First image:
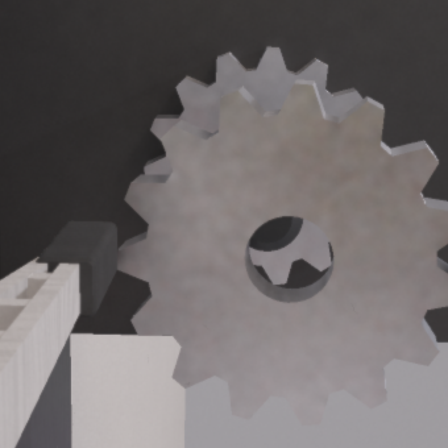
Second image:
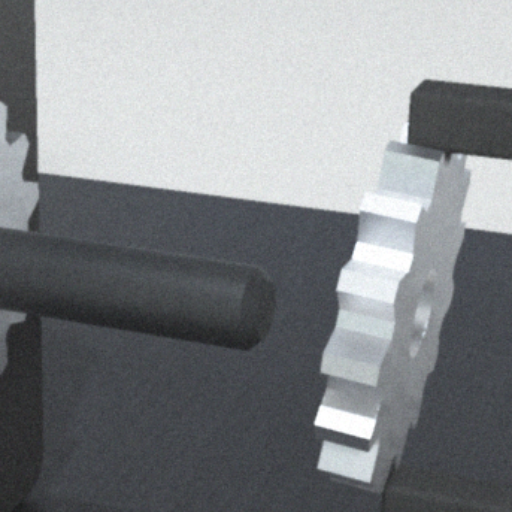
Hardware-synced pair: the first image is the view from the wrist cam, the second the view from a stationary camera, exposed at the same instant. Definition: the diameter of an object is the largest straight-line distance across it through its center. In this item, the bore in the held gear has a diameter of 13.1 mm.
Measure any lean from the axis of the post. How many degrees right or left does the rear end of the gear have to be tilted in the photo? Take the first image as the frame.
5° right.
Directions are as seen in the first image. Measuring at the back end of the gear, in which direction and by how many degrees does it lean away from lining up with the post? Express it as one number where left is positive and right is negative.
+5°
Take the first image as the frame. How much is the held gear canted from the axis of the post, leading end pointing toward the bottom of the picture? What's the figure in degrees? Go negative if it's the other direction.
0
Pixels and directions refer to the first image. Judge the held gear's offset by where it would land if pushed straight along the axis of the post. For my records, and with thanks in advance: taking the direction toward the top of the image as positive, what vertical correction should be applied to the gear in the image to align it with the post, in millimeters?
+1.2 mm
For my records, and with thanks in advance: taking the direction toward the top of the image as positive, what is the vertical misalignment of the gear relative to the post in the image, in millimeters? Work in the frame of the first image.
-1.2 mm
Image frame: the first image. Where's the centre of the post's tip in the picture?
(267,218)
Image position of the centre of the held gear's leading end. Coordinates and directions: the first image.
(291,247)
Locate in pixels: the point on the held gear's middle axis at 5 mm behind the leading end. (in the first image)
(289,255)
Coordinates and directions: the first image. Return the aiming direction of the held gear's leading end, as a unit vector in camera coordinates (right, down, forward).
[0.11, -0.17, 0.98]
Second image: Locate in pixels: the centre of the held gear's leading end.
(372,300)
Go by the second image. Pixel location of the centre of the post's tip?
(266,310)
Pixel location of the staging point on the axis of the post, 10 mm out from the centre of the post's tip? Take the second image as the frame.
(333,321)
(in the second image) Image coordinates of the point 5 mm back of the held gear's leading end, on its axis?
(407,309)
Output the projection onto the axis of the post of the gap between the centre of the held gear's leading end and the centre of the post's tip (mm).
15.2
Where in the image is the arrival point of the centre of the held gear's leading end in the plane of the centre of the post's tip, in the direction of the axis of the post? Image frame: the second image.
(269,284)
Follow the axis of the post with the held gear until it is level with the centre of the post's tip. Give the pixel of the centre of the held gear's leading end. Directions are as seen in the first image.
(288,225)
